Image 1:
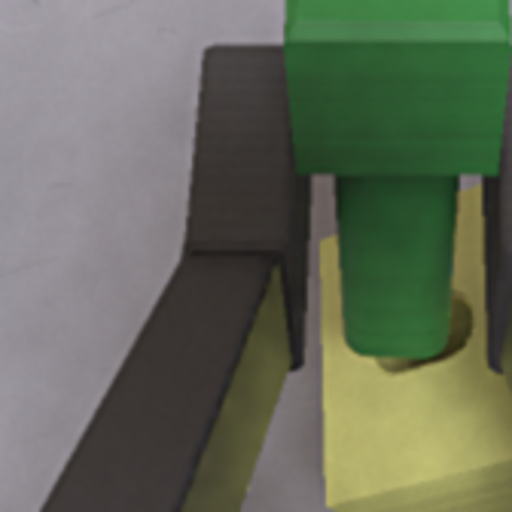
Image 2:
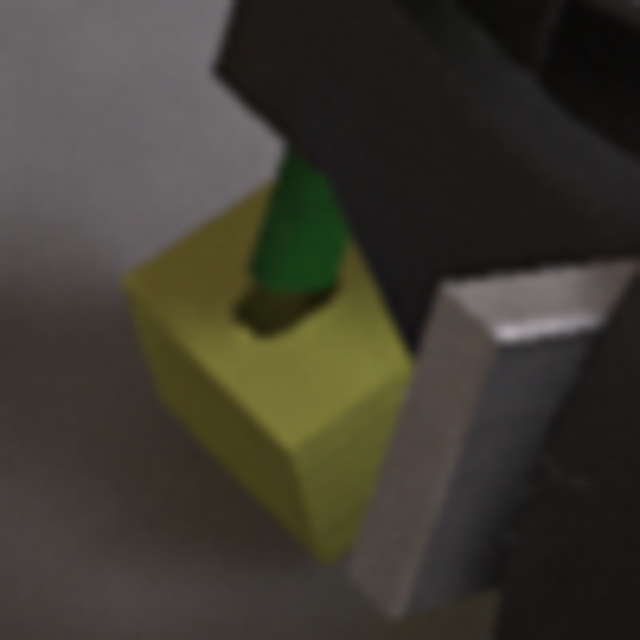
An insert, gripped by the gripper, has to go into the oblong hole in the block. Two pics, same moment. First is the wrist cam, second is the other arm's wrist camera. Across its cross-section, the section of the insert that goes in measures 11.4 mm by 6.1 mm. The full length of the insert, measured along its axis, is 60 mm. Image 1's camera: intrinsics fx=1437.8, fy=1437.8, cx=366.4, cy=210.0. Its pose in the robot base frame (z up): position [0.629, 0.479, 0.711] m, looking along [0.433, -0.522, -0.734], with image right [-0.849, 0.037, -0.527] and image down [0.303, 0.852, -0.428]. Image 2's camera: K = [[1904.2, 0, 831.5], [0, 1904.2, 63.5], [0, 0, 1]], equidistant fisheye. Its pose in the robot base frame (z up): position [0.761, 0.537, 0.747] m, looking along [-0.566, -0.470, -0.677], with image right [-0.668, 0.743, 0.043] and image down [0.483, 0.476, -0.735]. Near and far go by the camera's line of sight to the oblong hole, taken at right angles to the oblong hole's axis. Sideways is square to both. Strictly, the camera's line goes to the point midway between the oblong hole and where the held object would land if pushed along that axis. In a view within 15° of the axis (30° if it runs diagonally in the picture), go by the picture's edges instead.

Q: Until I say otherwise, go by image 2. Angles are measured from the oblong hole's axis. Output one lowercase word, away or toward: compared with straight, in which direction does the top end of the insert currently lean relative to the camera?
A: away
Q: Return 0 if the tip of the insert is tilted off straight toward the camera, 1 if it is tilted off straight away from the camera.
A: 0
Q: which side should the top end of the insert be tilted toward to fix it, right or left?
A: left
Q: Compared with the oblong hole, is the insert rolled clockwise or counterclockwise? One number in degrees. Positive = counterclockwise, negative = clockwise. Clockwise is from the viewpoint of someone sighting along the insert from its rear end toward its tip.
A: -2.8
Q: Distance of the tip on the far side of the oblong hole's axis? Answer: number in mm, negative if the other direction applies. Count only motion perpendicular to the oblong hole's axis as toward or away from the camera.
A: -2.0
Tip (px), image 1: (395, 332)
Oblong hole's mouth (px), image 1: (419, 332)
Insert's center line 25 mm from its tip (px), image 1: (396, 208)
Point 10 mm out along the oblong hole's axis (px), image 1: (372, 297)
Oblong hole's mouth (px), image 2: (288, 295)
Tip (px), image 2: (292, 274)
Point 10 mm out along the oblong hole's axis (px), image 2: (273, 236)
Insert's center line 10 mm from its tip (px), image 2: (316, 196)
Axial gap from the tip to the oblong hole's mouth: 5.4 mm
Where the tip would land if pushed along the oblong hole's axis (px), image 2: (300, 306)
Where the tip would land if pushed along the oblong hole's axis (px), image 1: (421, 350)
